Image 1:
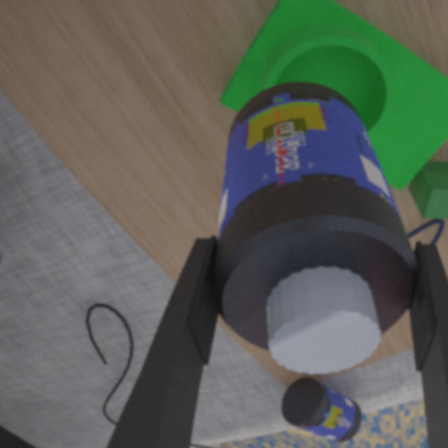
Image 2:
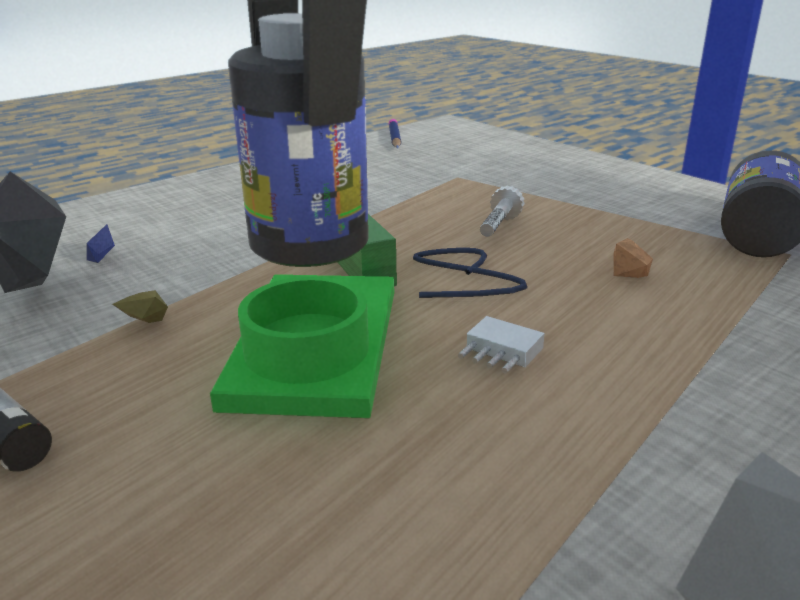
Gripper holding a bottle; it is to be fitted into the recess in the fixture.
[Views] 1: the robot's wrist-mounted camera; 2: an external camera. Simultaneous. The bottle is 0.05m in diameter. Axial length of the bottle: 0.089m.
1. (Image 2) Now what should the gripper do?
Move the bottle 5 mm left and 18 mm away from the camera. Then push it straight in.
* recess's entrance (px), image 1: (330,99)
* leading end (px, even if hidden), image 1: (296,141)
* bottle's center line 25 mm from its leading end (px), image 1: (301,179)
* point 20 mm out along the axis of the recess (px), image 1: (338,118)
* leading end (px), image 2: (309,242)
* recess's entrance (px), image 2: (302,304)
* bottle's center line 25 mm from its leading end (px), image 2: (305,186)
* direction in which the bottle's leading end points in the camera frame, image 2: [0.00, 0.87, 0.50]
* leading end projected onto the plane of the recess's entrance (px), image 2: (316,322)
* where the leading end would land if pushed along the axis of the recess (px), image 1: (288,99)
